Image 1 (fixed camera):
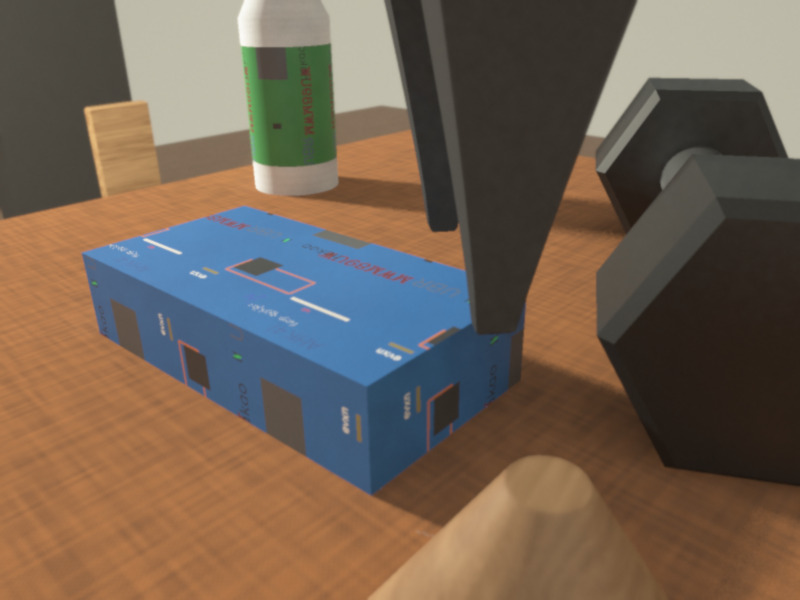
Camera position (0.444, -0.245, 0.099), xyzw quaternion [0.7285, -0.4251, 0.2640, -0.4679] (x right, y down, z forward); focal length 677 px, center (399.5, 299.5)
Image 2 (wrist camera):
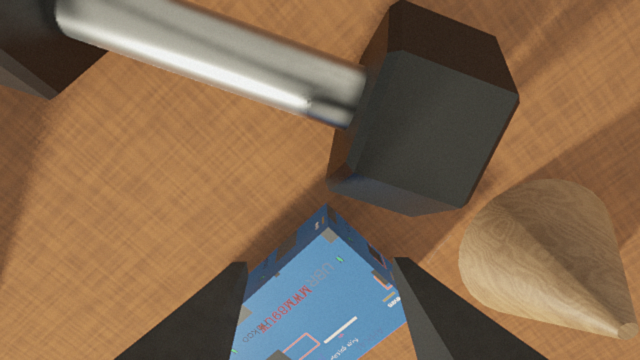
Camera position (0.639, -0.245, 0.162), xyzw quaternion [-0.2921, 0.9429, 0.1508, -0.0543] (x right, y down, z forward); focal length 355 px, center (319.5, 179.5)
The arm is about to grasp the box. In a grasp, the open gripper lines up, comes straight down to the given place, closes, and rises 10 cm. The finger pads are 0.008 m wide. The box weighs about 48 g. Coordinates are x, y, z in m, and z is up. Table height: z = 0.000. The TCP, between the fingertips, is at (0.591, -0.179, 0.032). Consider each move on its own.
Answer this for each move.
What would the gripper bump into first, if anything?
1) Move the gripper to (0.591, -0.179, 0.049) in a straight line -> Nothing
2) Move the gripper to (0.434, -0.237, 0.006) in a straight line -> The box
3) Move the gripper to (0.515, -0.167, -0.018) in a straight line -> The box
